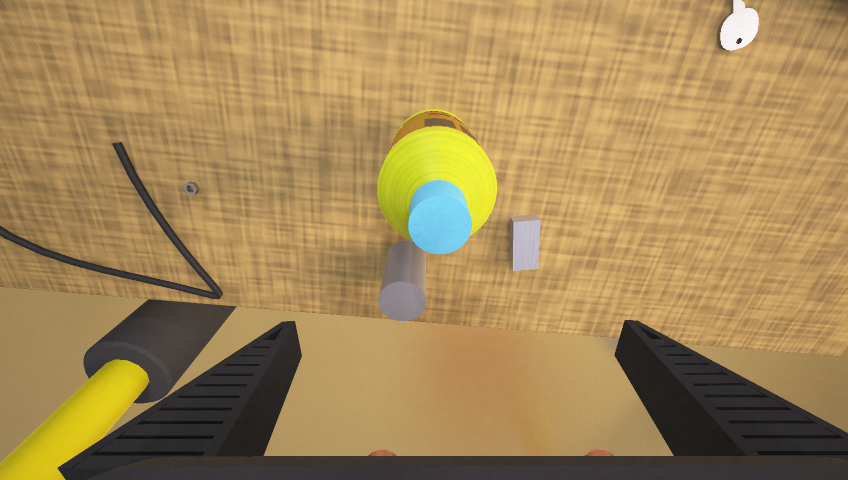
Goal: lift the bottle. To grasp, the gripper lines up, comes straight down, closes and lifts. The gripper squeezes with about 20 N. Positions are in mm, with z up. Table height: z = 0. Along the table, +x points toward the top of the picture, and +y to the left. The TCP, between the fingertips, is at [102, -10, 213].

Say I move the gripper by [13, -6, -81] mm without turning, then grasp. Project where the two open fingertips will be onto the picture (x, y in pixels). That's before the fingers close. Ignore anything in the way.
[357, 207] and [558, 206]

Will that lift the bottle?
Yes
